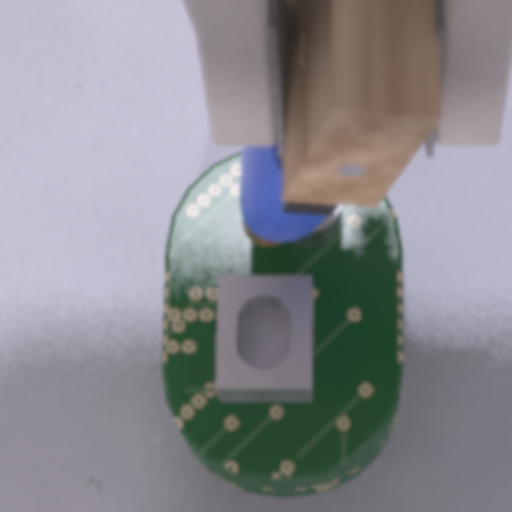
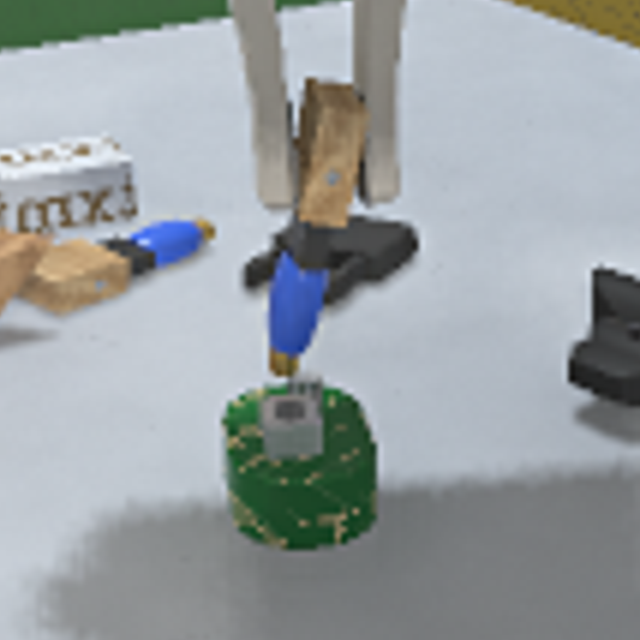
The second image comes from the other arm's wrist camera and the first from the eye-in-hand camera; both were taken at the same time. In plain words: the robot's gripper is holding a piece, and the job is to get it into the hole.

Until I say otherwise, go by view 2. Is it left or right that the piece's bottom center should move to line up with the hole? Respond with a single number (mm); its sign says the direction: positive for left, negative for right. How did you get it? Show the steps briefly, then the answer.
Bottom at [282, 369], hole at [290, 410]
Gap along the axis ≈ 1.9 mm
Pushed straight in, it lands at [282, 379]
Its miss has a component of 6.3 px left
Scale that way ≈ 5.68 px/mm
Offset = 6.3 / 5.68 = 1.1 mm
Answer: -1.1
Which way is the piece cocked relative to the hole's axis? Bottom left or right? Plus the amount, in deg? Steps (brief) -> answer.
Bottom at [282, 369]
50 mm back along its center line: [335, 103]
If it were straight, that would be at [270, 102]
The difference has a component of 65.1 px right
At about 5.88 px/mm, that's 65.1 / 5.88 = 11.1 mm
Its rear end leans asin(11.1 / 50) = 13° that way, so its bottom points left
Answer: 13° left
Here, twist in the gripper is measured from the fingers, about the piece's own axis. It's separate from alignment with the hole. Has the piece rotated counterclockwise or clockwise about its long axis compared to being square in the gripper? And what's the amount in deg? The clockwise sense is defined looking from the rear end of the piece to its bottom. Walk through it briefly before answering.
Across its bottom, its midline runs from [268, 368] to [295, 371]
Square in the fingers, that would run from [268, 368] to [295, 371]
So it's rolled about 0°
Answer: 0°
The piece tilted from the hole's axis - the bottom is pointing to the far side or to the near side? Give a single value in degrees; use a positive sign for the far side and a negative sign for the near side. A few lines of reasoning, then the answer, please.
If it were straight, the piece would be seen about 64° from end-on
It's seen about 67° from end-on
Its rear end leans 67 - 64 = 3° to the far side, so its bottom points to the near side
Answer: -3
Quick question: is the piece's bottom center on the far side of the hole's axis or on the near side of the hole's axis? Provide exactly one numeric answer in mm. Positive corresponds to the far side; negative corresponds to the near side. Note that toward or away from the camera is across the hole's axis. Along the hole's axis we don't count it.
12.1
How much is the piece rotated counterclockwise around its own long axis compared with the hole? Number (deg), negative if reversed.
0
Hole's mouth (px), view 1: [264, 332]
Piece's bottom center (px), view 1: [266, 213]
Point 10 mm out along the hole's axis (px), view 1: [258, 306]
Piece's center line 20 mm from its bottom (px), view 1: [303, 143]
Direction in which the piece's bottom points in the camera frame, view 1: [-0.22, 0.28, 0.93]
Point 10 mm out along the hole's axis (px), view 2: [287, 357]
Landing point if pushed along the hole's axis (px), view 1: [267, 219]
